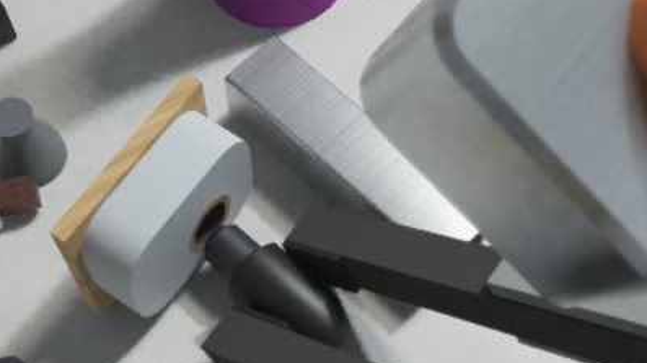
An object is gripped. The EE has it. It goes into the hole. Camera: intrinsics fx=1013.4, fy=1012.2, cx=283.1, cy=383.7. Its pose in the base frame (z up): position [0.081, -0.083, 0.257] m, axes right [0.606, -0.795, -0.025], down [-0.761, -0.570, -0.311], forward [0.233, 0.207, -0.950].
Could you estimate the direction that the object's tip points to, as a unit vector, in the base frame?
[0.12, 0.99, -0.02]
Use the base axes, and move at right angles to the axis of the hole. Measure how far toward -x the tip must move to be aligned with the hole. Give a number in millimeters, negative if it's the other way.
0.5
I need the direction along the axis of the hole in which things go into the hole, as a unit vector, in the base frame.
[-0.03, 1.00, 0.00]
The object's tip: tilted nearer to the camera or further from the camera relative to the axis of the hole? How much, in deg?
4 degrees further
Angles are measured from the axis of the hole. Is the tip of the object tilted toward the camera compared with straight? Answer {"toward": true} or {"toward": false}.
{"toward": false}
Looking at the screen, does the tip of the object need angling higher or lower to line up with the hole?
Lower
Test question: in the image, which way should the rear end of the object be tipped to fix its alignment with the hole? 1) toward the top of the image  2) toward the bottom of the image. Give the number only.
1
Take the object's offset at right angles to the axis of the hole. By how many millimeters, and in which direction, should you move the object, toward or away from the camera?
7.9 mm toward the camera
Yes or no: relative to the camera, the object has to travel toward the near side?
Yes
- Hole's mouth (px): (210, 224)
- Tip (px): (216, 238)
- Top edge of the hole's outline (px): (224, 202)
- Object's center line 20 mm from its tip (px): (269, 285)
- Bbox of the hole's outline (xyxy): [194, 201, 225, 246]
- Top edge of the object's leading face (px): (227, 225)
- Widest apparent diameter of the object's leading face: 33 px
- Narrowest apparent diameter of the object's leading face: 13 px
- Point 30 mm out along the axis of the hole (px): (304, 285)
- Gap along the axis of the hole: 0.8 mm
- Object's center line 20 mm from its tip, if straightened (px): (277, 278)
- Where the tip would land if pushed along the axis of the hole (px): (214, 237)
